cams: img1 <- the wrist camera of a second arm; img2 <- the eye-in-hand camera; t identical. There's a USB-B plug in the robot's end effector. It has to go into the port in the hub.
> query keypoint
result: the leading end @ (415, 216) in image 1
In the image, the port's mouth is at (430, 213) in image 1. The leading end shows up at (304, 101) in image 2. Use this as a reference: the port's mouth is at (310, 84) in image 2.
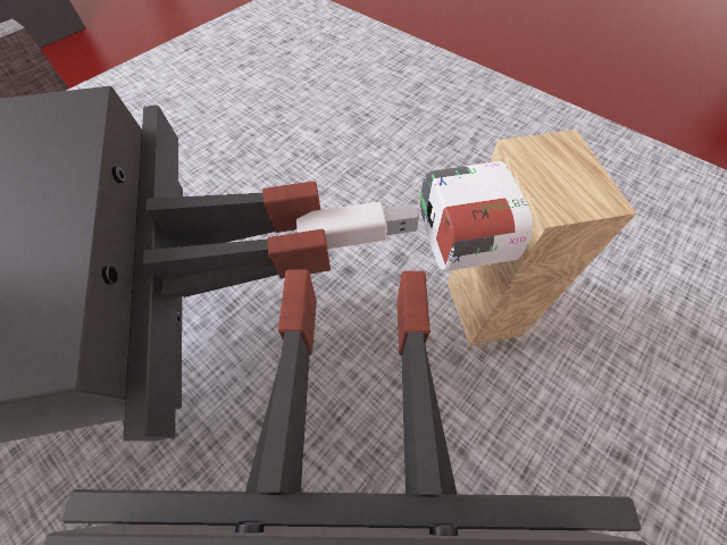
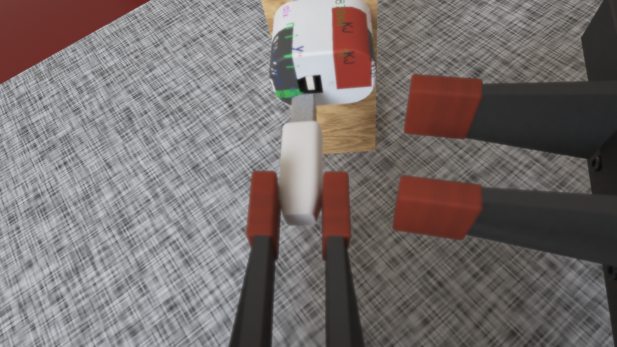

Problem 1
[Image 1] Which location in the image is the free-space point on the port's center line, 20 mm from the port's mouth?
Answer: (374, 222)
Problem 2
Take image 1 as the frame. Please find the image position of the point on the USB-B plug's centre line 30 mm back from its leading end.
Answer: (333, 228)
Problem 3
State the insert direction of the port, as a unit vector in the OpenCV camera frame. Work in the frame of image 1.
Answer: [0.98, -0.16, 0.08]
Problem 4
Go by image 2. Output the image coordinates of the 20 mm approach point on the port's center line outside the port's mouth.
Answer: (309, 134)
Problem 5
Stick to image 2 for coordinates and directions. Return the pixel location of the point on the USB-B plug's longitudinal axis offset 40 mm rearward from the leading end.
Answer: (300, 211)
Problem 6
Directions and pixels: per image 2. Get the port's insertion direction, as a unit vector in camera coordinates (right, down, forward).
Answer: [0.02, -0.87, 0.50]
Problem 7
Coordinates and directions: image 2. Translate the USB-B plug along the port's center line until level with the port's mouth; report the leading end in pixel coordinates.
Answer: (304, 91)
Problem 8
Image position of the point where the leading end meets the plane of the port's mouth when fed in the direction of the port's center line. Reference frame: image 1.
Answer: (427, 214)
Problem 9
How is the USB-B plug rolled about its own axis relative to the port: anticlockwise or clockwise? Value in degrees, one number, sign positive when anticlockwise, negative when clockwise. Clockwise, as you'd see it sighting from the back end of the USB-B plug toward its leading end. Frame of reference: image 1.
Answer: 1.1
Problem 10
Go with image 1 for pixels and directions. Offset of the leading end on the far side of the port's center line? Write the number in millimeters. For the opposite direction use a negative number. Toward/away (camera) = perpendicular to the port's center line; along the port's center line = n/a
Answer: 4
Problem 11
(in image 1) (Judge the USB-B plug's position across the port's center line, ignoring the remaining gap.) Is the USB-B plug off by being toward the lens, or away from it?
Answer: Away from the lens, 4 mm.
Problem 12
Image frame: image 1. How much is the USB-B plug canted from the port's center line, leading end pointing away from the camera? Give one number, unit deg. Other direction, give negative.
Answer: -0.2
